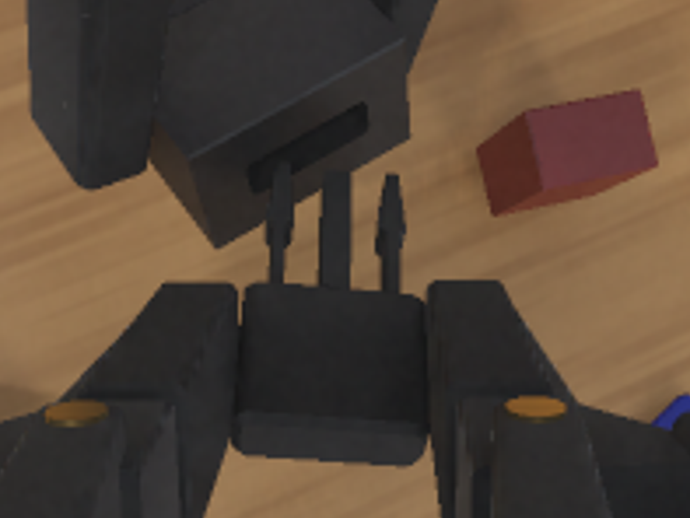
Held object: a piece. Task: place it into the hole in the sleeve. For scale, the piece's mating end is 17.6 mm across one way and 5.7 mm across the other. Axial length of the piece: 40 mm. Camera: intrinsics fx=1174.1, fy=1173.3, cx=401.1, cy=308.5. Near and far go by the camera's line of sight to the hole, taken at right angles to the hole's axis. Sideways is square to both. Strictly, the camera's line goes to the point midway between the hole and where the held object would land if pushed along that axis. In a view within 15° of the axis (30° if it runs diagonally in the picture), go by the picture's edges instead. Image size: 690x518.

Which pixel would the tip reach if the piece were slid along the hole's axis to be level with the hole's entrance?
[315, 159]

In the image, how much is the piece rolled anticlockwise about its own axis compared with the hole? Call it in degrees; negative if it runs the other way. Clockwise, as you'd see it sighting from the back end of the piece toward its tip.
-14

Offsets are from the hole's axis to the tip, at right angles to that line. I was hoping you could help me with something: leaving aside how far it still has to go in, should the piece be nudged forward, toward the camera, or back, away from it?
forward

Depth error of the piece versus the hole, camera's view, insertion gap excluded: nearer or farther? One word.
farther

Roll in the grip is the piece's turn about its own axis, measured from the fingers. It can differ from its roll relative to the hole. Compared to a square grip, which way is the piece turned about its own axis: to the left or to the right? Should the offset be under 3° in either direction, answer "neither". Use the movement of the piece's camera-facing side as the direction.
Right

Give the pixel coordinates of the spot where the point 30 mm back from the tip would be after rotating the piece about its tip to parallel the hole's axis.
[473, 345]

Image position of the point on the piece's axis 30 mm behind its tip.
[331, 371]

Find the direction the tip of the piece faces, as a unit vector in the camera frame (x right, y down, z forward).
[-0.02, -0.79, 0.62]

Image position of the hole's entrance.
[309, 148]

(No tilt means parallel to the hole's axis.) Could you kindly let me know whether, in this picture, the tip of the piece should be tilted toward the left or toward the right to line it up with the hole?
The tip should be tilted toward the left.

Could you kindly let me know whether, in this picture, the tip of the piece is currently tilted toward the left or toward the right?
The tip is tilted toward the right.

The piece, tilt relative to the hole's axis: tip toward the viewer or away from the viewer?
Away

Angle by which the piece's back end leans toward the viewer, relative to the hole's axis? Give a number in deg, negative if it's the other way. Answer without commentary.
20

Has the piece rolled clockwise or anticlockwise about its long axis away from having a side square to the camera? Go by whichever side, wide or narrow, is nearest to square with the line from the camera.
Clockwise

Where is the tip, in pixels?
[336, 183]

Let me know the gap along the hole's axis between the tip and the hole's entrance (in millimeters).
4.9 mm

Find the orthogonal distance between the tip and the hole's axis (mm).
2.8 mm
